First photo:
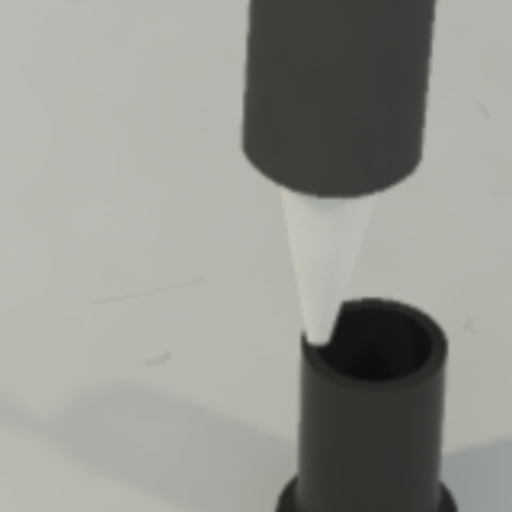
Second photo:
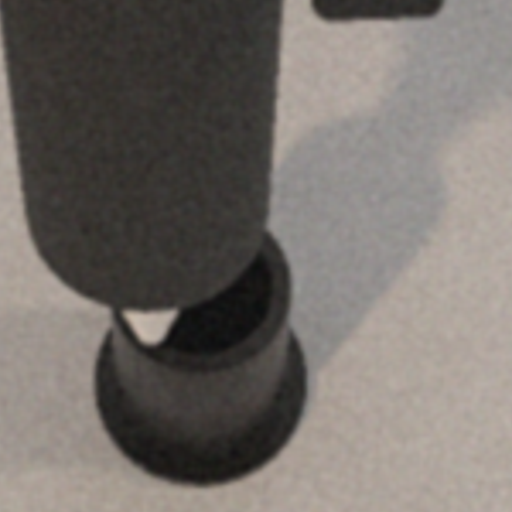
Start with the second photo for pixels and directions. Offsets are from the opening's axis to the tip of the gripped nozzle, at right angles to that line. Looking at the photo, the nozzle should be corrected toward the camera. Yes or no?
No

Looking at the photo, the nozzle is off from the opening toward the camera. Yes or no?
Yes

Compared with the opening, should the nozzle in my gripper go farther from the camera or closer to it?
It should go farther from the camera.

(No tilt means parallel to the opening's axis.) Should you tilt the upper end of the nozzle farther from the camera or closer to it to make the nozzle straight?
closer

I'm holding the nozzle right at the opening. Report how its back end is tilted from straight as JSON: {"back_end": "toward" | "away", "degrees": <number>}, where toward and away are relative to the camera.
{"back_end": "away", "degrees": 3}

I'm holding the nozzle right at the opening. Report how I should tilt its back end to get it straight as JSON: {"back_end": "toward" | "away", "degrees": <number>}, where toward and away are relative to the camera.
{"back_end": "toward", "degrees": 3}

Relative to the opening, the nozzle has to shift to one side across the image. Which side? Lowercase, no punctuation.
right

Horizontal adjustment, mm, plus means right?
3.8 mm
